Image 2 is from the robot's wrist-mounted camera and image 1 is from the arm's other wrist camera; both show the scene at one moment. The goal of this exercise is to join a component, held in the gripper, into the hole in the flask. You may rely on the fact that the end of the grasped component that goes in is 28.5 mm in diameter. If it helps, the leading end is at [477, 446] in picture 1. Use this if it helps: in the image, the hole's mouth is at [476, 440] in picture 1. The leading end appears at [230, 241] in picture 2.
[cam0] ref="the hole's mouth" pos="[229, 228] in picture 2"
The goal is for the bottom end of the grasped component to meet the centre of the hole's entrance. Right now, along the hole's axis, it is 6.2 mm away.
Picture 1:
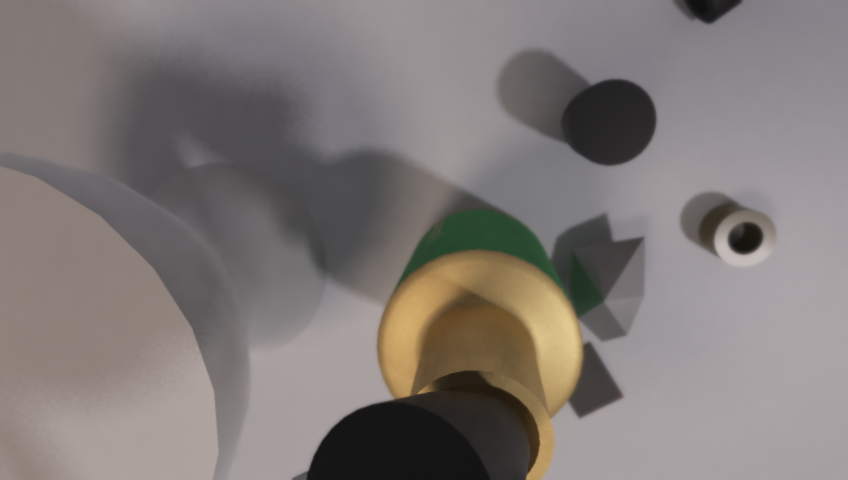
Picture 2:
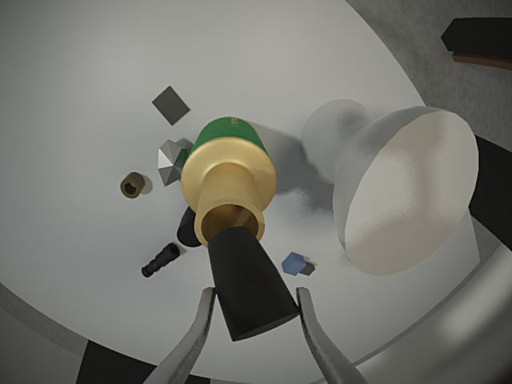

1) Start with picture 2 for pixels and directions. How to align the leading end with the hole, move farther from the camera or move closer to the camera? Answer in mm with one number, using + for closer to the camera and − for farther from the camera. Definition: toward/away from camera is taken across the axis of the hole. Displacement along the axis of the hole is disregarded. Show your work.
Picture 2: leading end at [230, 241], hole at [229, 228]
Picture 1: leading end at [477, 446], hole at [476, 440]
Let g be the gap along the axis, d the offset away from picture 2's camera, and s the offset to the right in picture 2
s ≈ 0.1 mm
In picture 2 it looks 5.8 mm out along the axis: 0.6 g + 0.8 d = 5.8
In picture 1 it looks 1.2 mm out along the axis: 0.55 g - 0.83 d - 0.08 s = 1.2
Solving: g = 6.2 mm, d = 2.6 mm
Answer: 2.6
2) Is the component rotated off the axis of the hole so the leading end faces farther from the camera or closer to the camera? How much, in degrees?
20 degrees closer
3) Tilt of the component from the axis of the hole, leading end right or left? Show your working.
Leading end at [230, 241]
30 mm back along its center line: [253, 297]
If it were straight, that would be at [232, 290]
The difference has a component of 21.9 px right
At about 2.5 px/mm, that's 21.9 / 2.5 = 8.8 mm
Its tail end leans asin(8.8 / 30) = 17° that way, so its leading end points left
Answer: left
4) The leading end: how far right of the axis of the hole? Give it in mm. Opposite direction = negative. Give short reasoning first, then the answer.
Leading end at [230, 241], hole at [229, 228]
Gap along the axis ≈ 6.2 mm
Pushed straight in, it lands at [230, 233]
Its miss has a component of 0.2 px right
Scale that way ≈ 2.01 px/mm
Offset = 0.2 / 2.01 = 0.1 mm
Answer: 0.1
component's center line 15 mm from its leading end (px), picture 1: [456, 462]
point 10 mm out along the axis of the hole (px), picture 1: [476, 467]
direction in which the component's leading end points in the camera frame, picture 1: [0.36, 0.15, 0.92]
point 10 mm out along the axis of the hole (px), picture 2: [230, 241]
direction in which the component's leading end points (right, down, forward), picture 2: [-0.38, -0.70, 0.60]
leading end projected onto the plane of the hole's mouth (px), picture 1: [477, 430]
